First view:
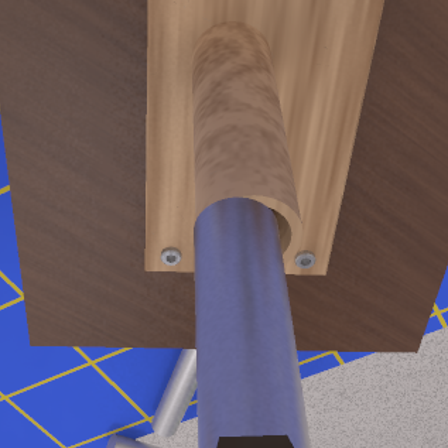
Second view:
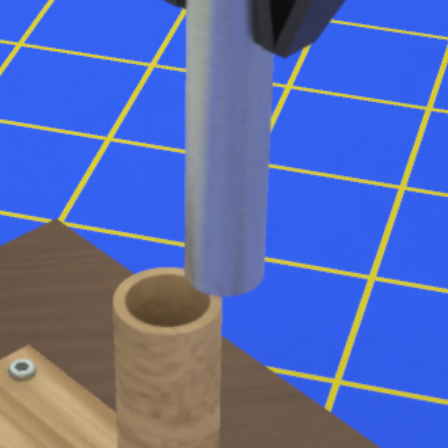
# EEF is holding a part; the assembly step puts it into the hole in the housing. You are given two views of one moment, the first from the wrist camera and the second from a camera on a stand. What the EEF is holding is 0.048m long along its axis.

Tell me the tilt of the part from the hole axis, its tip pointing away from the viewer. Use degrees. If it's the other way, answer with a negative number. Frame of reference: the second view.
0.3
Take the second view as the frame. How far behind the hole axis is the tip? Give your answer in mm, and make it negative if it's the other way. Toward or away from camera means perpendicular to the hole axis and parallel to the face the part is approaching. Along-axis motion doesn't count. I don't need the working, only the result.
-3.7
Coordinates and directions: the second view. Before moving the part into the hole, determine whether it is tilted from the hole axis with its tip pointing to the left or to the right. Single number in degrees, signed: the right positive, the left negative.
-0.3
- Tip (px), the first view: (235, 230)
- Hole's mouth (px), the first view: (249, 237)
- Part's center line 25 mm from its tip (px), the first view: (250, 405)
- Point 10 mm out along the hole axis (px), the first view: (255, 292)
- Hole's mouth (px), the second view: (167, 300)
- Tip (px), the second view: (224, 271)
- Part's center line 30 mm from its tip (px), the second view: (229, 60)
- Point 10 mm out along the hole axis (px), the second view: (167, 236)
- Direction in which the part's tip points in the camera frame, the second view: [-0.03, 0.76, 0.64]
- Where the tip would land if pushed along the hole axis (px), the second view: (223, 318)
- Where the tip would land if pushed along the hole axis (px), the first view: (232, 191)
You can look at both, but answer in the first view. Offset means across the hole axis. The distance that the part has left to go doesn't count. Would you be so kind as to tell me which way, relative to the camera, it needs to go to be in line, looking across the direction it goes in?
Away from the camera
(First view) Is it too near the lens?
Yes
